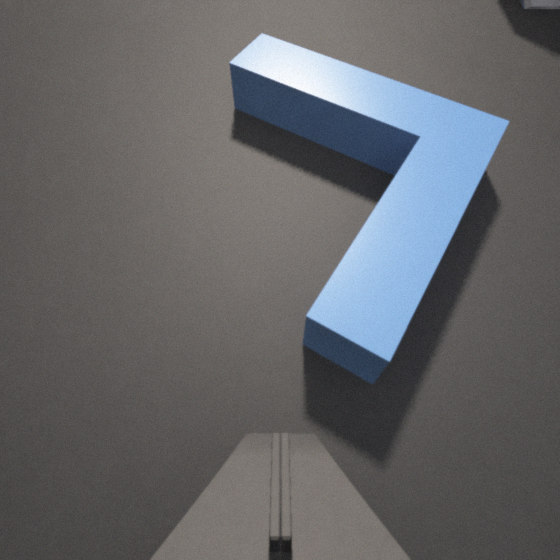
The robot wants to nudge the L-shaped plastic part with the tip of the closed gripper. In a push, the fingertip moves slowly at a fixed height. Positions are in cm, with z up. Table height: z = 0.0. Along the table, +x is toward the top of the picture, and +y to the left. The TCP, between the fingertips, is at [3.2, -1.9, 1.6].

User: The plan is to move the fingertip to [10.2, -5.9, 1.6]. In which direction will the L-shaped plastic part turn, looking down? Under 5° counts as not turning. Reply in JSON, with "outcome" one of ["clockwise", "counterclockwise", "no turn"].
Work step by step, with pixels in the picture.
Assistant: The push goes from [280, 438] to [395, 227].
In the picture, it goes mostly up.
The center of mass is at [372, 165]. Projected to the push's height, it's at [374, 158].
The push's line passes right of the center of mass.
Pushing up, right of the center of mass, turns it counterclockwise.
Answer: {"outcome": "counterclockwise"}

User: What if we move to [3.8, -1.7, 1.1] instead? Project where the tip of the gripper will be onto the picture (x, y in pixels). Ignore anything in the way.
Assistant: [274, 417]
